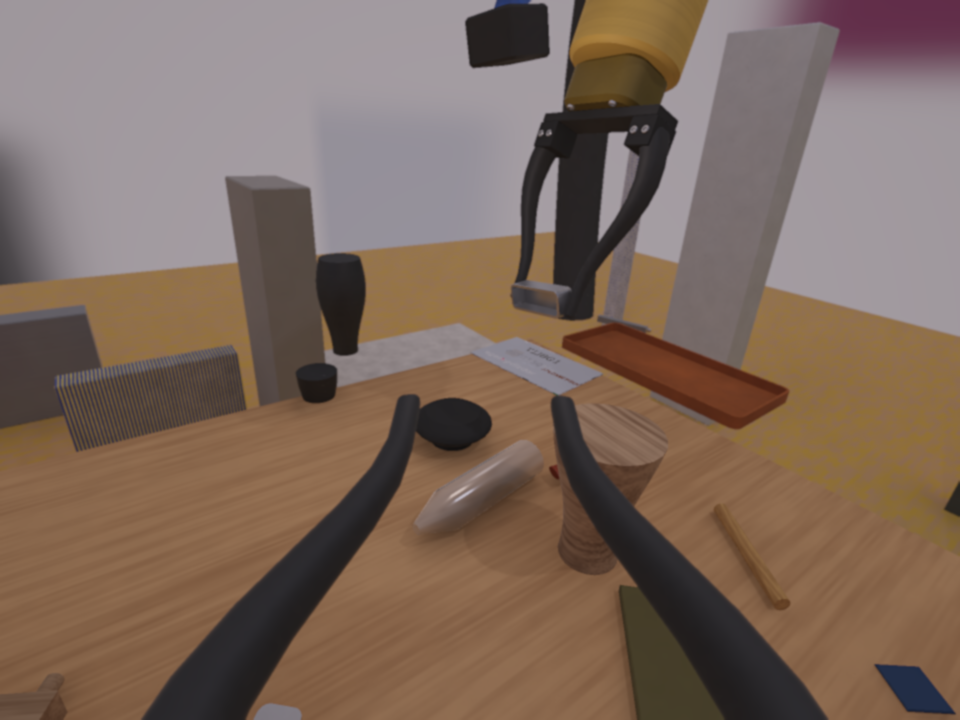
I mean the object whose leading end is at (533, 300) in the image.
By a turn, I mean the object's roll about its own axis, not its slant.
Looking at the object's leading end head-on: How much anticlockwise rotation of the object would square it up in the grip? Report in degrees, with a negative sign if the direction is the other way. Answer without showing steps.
-5

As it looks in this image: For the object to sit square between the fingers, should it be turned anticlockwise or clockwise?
clockwise

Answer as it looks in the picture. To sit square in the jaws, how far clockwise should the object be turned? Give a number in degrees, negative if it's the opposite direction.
5

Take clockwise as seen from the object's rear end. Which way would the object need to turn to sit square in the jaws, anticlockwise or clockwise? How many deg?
anticlockwise, 5°
